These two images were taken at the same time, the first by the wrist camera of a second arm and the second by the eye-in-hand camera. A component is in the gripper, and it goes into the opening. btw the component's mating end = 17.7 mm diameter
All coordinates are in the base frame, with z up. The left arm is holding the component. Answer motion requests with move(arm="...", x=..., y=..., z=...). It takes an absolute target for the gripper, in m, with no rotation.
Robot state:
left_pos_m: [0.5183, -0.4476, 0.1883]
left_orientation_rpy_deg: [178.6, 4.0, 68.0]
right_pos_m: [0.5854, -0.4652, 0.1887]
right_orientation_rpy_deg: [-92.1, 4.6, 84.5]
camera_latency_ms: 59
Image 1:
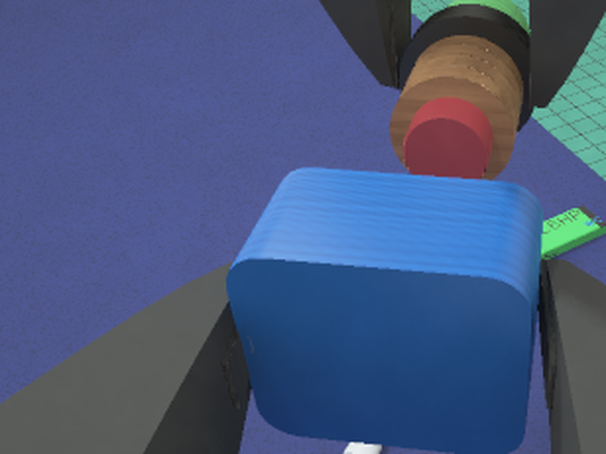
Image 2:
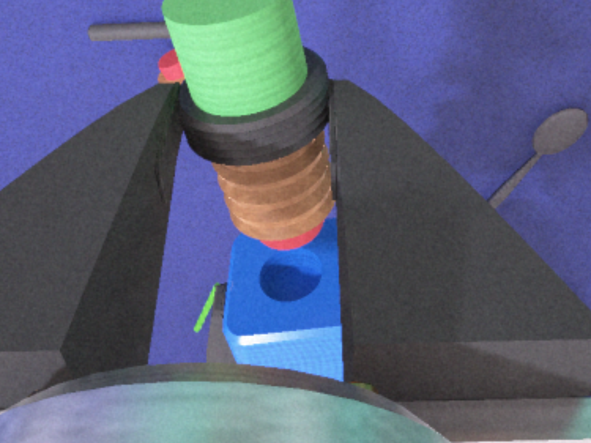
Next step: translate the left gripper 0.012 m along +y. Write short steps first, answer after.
Now at [0.5183, -0.4476, 0.1883]
Move by [0.0000, 0.0120, 0.0000]
x: 0.5183 + 0.0000 = 0.5183
y: -0.4476 + 0.0120 = -0.4356
z: 0.1883 + 0.0000 = 0.1883
Answer: move(arm="left", x=0.5183, y=-0.4356, z=0.1883)
